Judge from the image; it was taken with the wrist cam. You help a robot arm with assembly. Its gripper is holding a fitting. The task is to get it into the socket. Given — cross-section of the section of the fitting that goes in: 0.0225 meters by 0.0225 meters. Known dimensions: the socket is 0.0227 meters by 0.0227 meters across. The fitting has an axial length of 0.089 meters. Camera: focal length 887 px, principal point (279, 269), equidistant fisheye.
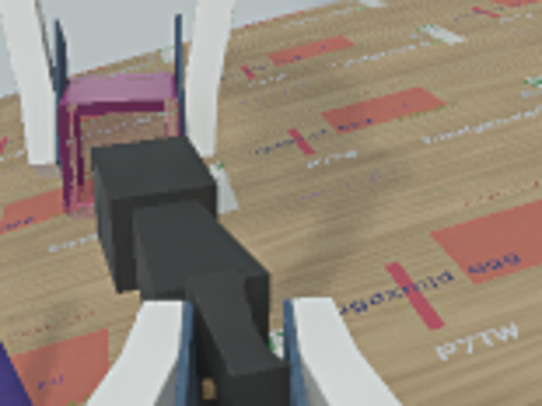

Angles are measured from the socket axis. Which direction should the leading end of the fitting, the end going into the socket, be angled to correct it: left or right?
right

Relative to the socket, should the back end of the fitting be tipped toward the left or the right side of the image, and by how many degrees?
Toward the left side, 12 degrees

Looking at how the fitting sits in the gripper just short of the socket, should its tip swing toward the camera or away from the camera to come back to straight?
Its tip should swing 7° away from the camera.

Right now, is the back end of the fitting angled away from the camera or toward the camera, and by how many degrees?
Away from the camera, 7 degrees

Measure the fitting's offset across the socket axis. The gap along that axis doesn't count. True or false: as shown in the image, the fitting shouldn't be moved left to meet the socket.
False

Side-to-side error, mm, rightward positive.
5 mm
